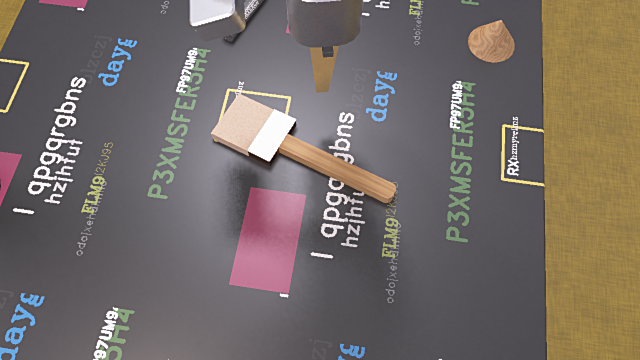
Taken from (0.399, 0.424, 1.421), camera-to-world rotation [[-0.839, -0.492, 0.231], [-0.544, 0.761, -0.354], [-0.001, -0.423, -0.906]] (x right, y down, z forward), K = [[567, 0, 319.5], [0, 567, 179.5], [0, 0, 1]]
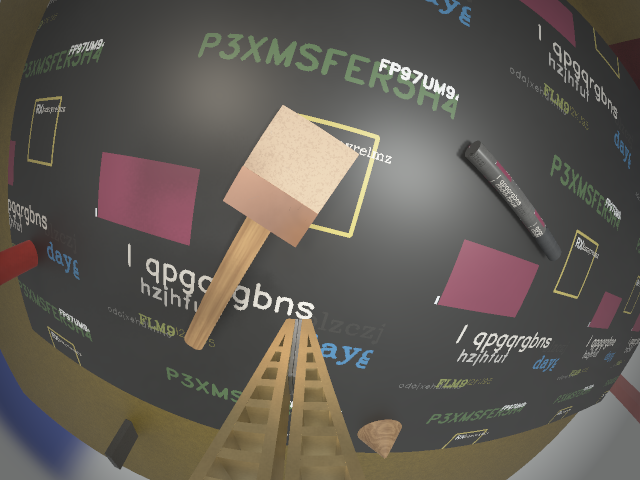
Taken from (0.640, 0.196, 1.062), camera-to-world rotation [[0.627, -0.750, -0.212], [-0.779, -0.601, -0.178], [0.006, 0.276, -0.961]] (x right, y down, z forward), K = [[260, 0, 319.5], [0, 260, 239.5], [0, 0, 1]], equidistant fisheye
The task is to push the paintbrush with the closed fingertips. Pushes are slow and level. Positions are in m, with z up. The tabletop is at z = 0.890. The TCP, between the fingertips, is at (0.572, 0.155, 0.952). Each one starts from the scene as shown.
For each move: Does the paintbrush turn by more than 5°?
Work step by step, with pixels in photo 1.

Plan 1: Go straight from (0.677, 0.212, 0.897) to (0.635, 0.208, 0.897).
Center of mass: (285, 144)
Path: (211, 109) to (245, 125)
The line of the push goes through the center of mass.
That leaves almost no lever to turn it.
Answer: No

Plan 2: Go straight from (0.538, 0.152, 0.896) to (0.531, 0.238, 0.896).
Center of mass: (285, 144)
Path: (349, 129) to (311, 195)
Looking along the push, its line passes 0.051 m left of the center of mass.
Pushing on the left turns it clockwise.
Answer: Yes

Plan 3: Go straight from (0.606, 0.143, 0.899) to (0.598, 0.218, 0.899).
Center of mass: (285, 144)
Path: (301, 93) to (267, 147)
Looking along the push, its line passes 0.014 m right of the center of mass.
Pushing on the right turns it counterclockwise.
Answer: Yes
